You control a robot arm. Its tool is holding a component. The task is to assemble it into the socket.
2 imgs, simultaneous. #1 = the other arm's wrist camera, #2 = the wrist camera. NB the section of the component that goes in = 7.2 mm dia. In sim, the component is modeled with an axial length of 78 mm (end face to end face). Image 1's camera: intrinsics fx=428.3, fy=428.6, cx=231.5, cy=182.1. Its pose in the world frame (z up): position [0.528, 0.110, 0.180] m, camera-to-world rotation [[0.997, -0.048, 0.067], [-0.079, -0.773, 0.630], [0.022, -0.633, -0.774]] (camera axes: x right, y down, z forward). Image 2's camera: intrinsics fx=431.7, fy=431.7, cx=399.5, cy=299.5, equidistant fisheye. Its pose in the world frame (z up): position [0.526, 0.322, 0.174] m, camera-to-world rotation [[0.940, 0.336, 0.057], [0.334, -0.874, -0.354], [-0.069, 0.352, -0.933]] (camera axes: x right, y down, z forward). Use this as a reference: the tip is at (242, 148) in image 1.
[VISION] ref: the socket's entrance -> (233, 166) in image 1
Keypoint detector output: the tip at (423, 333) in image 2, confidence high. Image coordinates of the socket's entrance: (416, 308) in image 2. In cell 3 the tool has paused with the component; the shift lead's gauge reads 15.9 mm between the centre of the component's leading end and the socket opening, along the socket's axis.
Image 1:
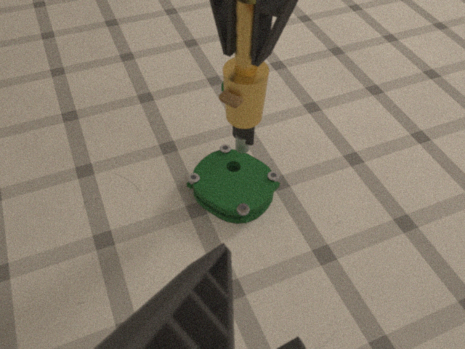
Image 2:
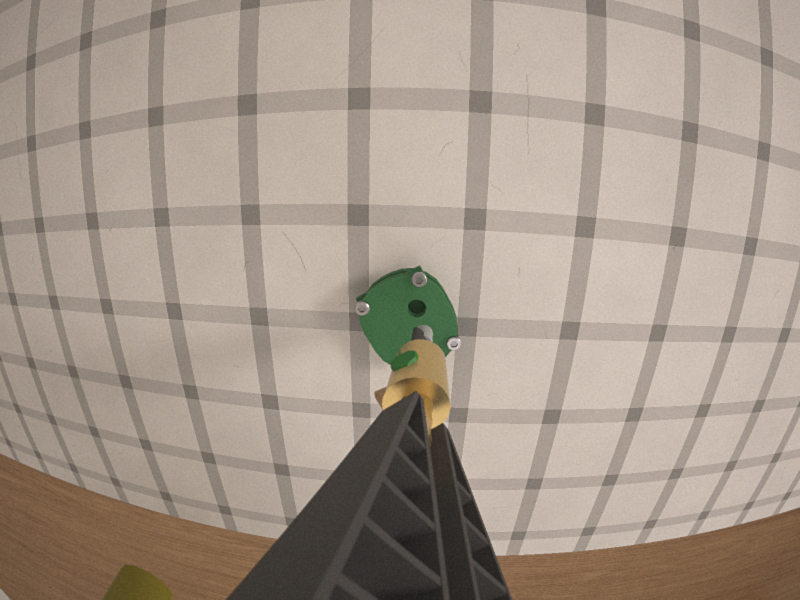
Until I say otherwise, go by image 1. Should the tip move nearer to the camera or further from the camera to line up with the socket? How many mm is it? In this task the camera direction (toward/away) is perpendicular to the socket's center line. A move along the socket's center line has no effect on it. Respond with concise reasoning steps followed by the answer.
Image 1: tip at (242, 148), socket at (233, 166)
Image 2: tip at (423, 333), socket at (416, 308)
Let g be the gap along the axis, d the offset away from image 1's camera, and s the offset to the right in image 1
s ≈ 4.3 mm
In image 1 it looks 9.2 mm out along the axis: 0.66 g + 0.75 d - 0.01 s = 9.2
In image 2 it looks 8.9 mm out along the axis: 0.37 g - 0.86 d + 0.36 s = 8.9
Solving: g = 15.9 mm, d = -1.7 mm
Answer: 1.7 mm further
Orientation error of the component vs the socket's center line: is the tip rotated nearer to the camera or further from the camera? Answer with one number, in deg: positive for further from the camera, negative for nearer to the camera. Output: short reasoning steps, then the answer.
If it were straight, the component would be seen about 44° from end-on
It's seen about 43° from end-on
Its rear end leans 44 - 43 = 1° nearer to the camera, so its tip points further from the camera
Answer: +1
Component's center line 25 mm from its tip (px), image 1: (244, 110)
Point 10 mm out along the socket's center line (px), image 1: (233, 153)
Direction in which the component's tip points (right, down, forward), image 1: [-0.01, 0.62, 0.79]
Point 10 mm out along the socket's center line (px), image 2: (415, 318)
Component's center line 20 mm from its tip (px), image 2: (420, 359)
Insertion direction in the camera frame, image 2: [0.07, -0.35, 0.93]
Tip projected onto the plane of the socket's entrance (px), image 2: (424, 316)
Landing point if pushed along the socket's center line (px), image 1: (241, 169)
